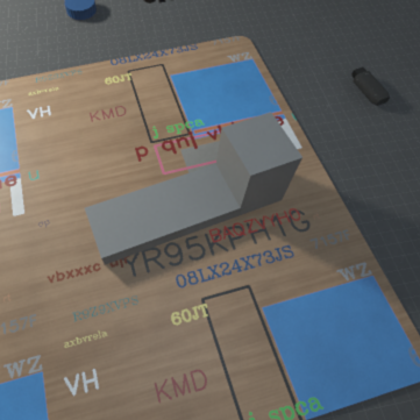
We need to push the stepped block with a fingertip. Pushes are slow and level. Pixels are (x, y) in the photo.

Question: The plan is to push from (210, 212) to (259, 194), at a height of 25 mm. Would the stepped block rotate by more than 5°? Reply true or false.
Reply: true
